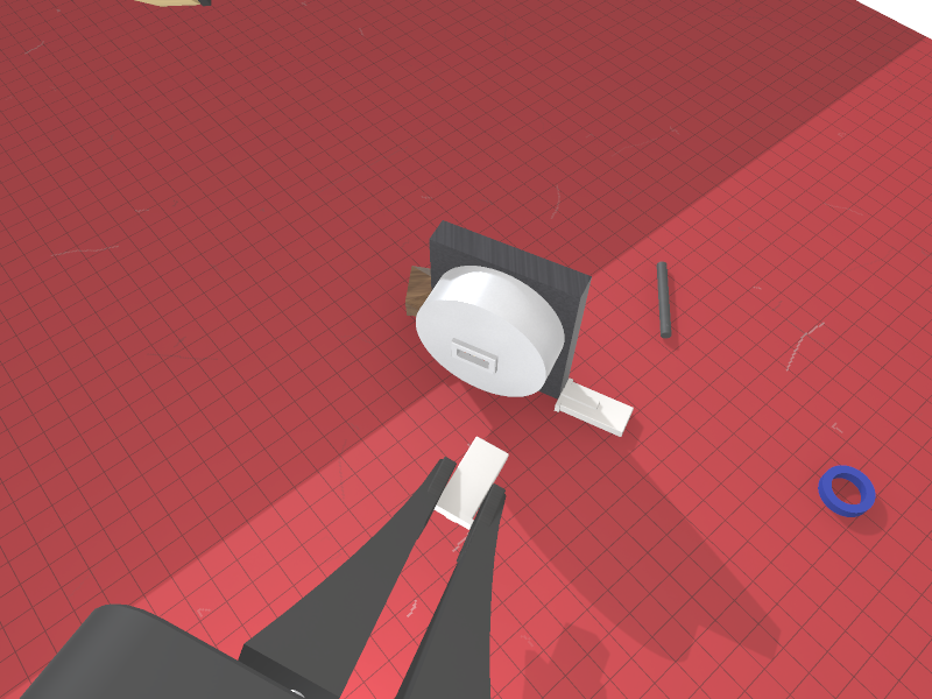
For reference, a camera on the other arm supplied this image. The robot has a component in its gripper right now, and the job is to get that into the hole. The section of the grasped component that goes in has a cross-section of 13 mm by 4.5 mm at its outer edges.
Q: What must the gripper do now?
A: Tilt the component's rear end 2.3° right, pivoting on its tip. Twist it 6.5° counterclockwise, as seen from its rear end. Move the component 21.8 mm left and 5.3 mm away from the camera. Then push it straight in.
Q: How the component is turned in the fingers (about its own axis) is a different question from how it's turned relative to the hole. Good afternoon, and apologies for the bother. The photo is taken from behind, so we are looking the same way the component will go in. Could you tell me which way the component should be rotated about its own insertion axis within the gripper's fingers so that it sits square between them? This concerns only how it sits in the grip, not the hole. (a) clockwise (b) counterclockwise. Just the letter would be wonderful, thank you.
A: a
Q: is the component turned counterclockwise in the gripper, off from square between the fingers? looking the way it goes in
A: yes
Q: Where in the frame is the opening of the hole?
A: (472, 358)
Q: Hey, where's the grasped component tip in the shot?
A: (492, 447)
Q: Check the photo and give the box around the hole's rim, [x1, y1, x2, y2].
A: [456, 348, 489, 369]
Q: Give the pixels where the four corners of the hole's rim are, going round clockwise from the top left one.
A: (456, 348), (489, 362), (488, 369), (456, 355)
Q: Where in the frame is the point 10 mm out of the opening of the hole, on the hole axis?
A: (460, 379)
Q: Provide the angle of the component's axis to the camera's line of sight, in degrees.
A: 64.6°
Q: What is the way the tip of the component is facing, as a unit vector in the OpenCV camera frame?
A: [0.48, -0.72, 0.51]
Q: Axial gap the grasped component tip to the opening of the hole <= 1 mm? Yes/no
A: No
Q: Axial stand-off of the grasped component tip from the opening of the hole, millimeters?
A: 30.1 mm
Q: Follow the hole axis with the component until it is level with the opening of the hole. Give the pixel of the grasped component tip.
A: (527, 381)
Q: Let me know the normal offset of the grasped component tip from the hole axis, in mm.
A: 22.4 mm
